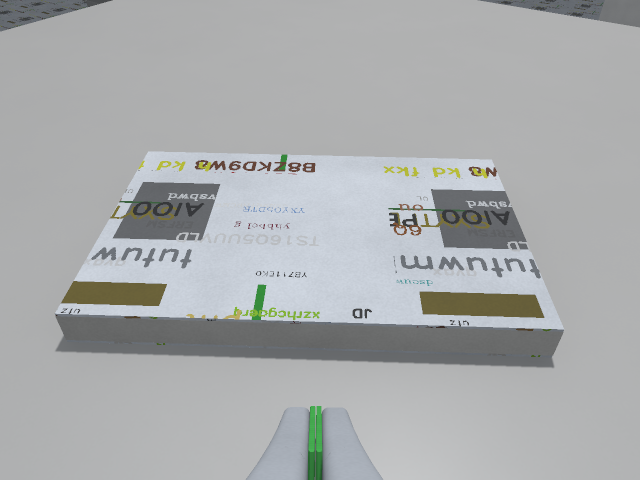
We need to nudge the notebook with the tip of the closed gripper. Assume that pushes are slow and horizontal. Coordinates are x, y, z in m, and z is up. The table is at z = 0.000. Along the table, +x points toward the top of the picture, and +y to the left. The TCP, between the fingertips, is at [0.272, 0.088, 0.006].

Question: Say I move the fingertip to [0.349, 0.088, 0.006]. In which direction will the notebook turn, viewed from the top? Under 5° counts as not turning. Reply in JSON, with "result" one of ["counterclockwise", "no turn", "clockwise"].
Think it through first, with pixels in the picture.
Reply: The push goes from [315, 422] to [315, 229].
In the picture, it goes mostly up.
The center of mass is at [313, 235].
The push's line passes through the center of mass.
Pushing up, through the center of mass, slides it with almost no turn.
Answer: {"result": "no turn"}
